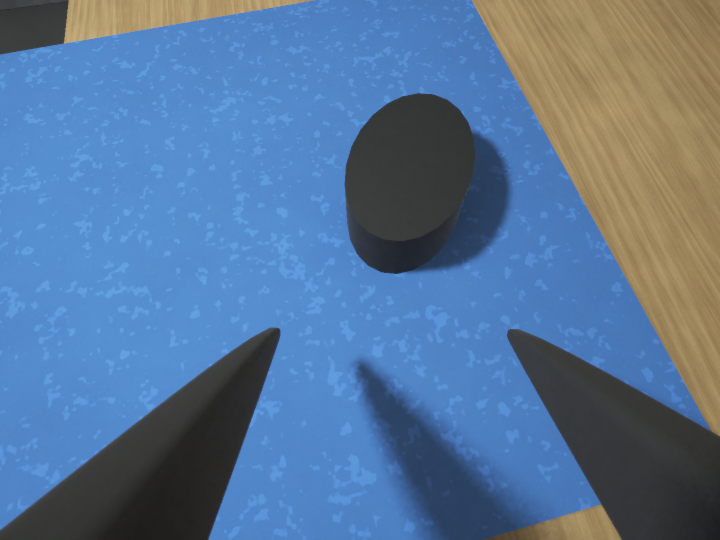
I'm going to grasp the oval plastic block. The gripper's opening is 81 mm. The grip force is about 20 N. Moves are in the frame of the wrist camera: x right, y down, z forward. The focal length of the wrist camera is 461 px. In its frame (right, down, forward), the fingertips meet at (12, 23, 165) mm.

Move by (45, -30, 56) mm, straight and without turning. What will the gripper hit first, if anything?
The oval plastic block

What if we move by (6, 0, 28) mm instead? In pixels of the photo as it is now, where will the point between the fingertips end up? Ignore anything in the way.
(402, 323)

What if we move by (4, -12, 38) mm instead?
(396, 293)
